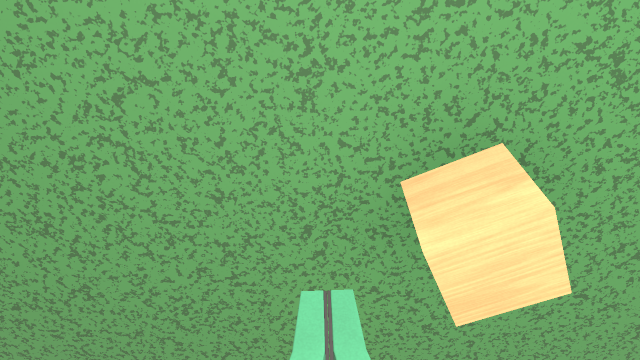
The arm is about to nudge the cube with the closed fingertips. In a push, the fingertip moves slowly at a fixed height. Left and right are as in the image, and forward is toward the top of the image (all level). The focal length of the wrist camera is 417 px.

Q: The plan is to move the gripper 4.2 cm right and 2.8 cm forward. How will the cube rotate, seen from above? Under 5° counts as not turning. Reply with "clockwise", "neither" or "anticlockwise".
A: clockwise

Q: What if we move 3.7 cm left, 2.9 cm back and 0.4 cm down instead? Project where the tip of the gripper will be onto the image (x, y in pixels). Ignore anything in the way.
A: (228, 344)

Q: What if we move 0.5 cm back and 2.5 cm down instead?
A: (325, 258)

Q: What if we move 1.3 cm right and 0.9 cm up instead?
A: (370, 321)

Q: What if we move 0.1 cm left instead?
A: (325, 300)

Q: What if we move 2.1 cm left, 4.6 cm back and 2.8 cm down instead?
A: (278, 321)
